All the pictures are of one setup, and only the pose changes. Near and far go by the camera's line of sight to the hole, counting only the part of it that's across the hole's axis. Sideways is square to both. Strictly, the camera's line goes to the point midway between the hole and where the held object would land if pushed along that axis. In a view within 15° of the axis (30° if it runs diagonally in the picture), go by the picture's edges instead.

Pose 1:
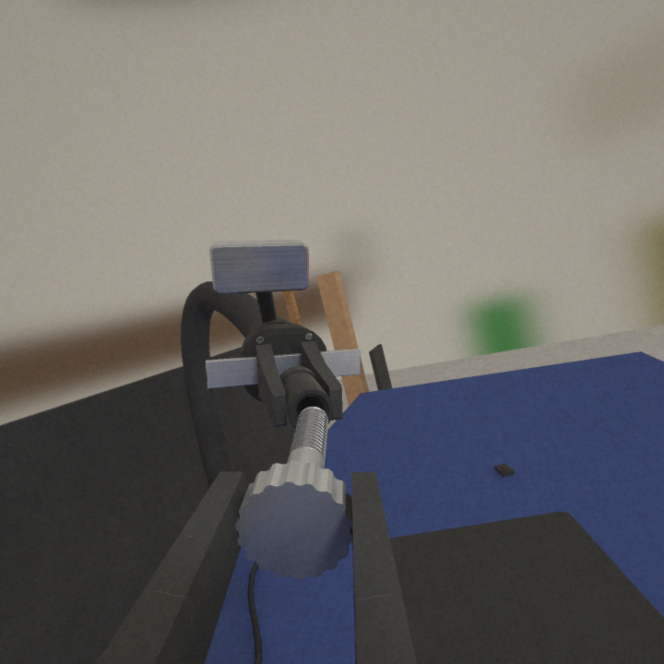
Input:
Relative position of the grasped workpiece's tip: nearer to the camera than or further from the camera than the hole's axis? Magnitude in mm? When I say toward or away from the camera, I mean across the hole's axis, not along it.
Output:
Nearer, 3.8 mm

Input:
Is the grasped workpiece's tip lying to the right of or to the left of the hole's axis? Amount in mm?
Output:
Left, 0.8 mm
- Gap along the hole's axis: 18.5 mm

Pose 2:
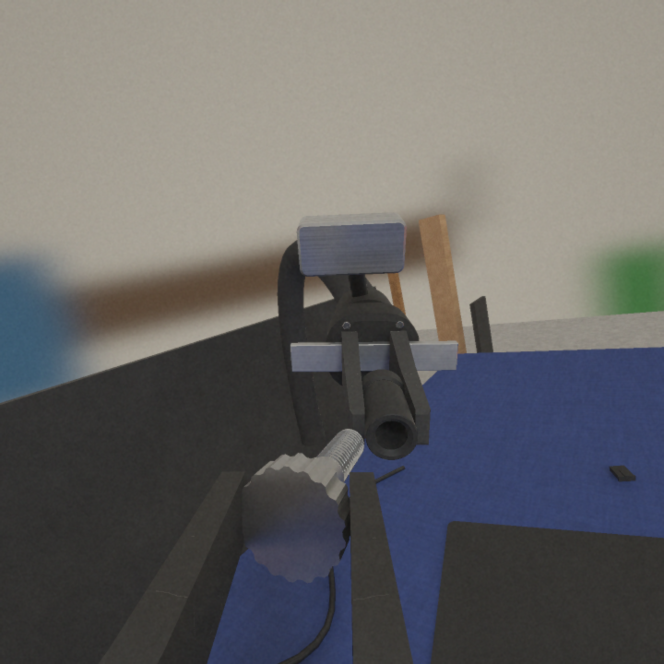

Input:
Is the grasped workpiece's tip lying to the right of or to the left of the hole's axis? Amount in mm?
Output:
Left, 16.4 mm
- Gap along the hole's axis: 2.9 mm

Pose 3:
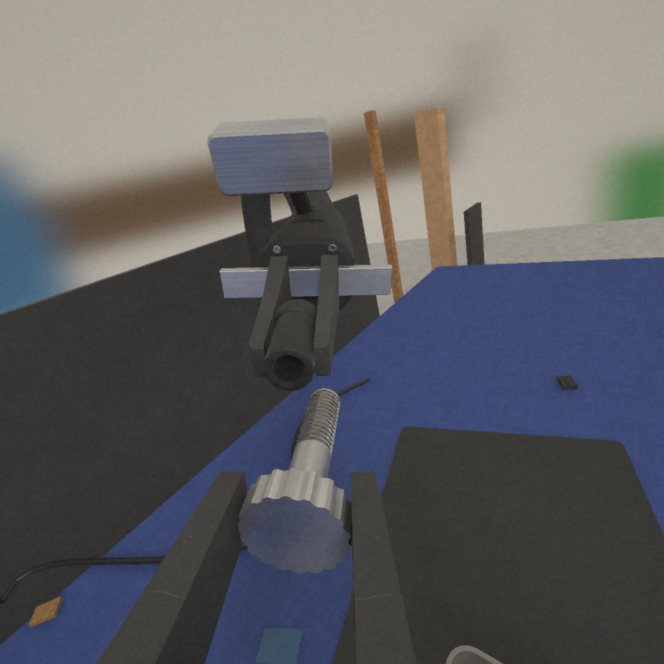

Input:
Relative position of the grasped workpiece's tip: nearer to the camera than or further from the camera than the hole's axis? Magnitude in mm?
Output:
Further, 4.0 mm

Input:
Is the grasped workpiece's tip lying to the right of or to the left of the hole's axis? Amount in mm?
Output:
Right, 15.7 mm
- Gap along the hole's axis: 10.5 mm

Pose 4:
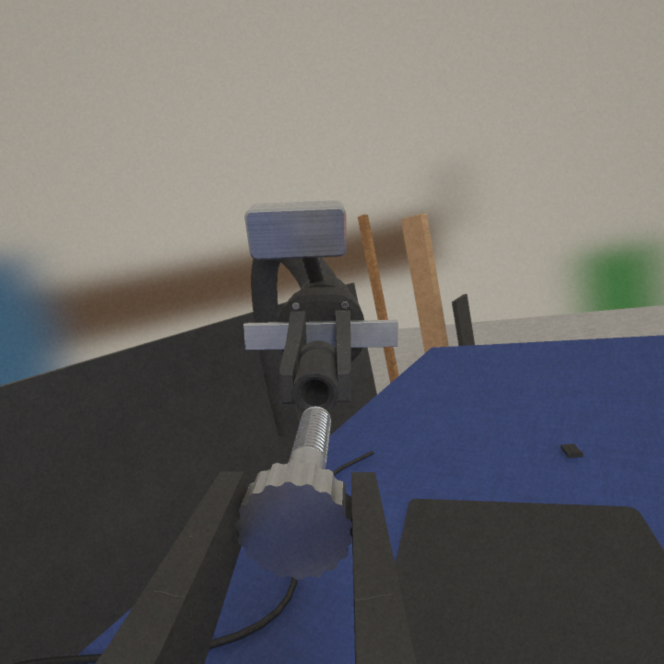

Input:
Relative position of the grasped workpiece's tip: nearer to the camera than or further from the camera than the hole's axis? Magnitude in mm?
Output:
Further, 1.3 mm

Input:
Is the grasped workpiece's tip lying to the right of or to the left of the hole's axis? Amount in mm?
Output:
Right, 1.4 mm
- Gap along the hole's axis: 19.8 mm

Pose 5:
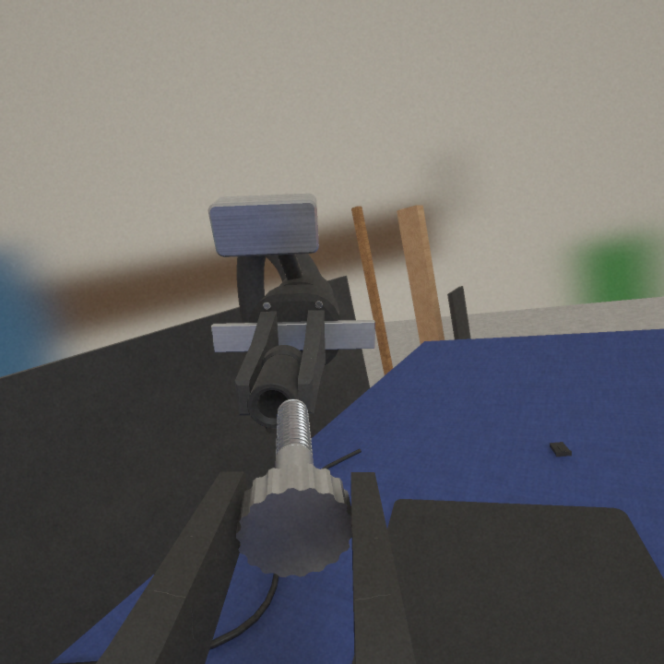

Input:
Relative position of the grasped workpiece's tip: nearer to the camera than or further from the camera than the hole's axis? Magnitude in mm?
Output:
Nearer, 4.0 mm

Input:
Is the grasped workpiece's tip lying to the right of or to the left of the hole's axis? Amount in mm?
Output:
Right, 8.4 mm
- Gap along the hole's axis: 7.5 mm

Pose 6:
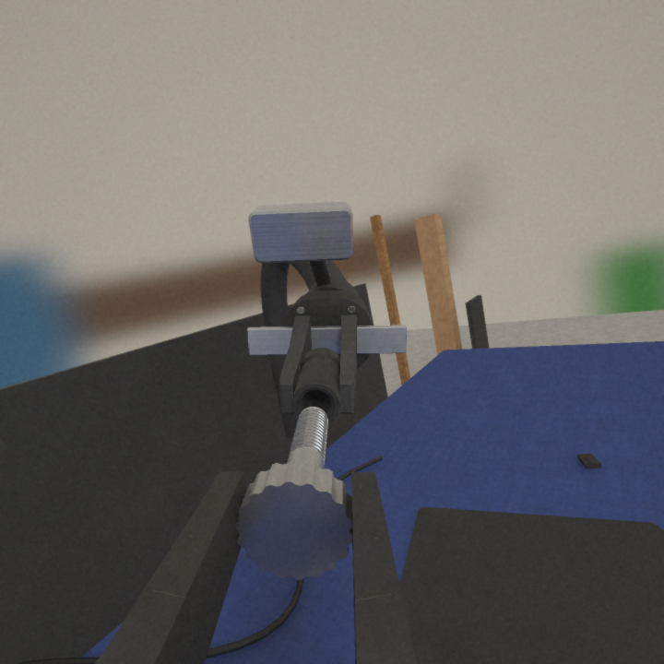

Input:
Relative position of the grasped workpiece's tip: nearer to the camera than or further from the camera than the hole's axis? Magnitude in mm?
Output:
0.0 mm

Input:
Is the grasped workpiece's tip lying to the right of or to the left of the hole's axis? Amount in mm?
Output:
0.0 mm
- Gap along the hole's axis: 11.8 mm

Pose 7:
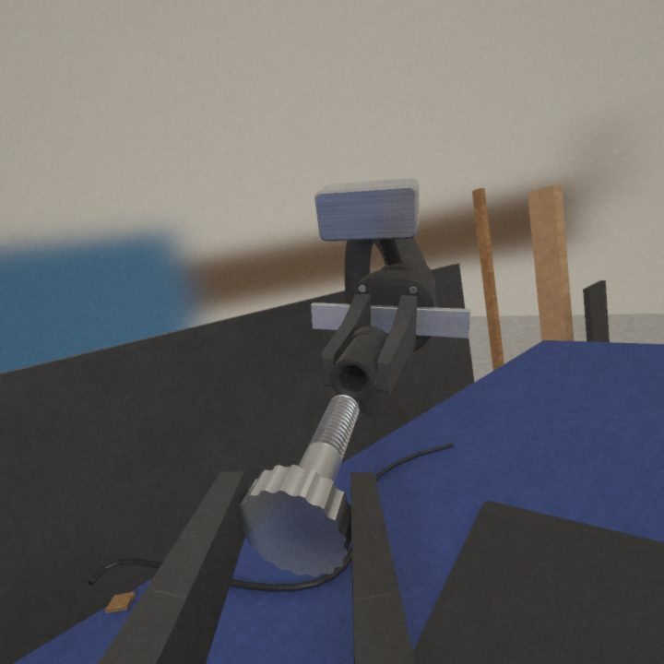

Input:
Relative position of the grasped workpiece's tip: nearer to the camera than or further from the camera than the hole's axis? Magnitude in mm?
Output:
Nearer, 1.3 mm

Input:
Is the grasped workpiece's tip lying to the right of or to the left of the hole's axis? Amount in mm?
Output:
Right, 2.6 mm
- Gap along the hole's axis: 23.1 mm

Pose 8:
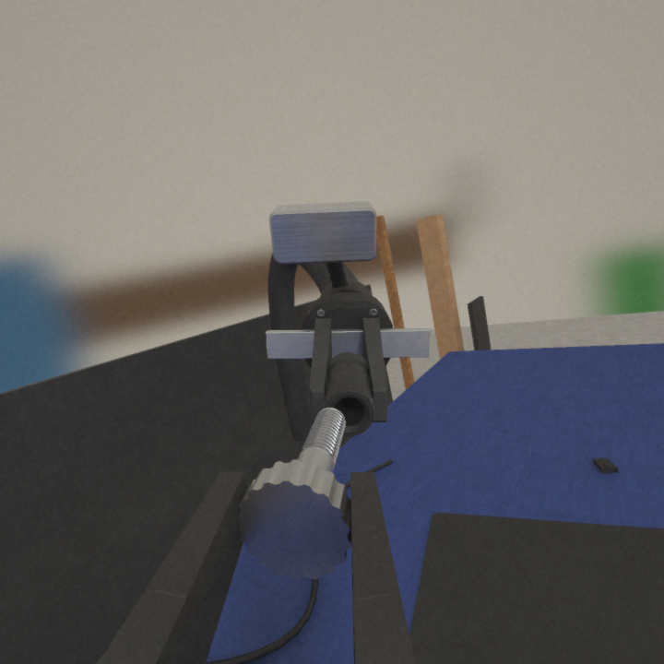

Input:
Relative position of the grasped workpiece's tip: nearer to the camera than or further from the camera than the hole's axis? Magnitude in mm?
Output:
Further, 0.1 mm

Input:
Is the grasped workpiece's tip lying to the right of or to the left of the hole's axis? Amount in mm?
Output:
Left, 7.0 mm
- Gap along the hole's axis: 5.6 mm
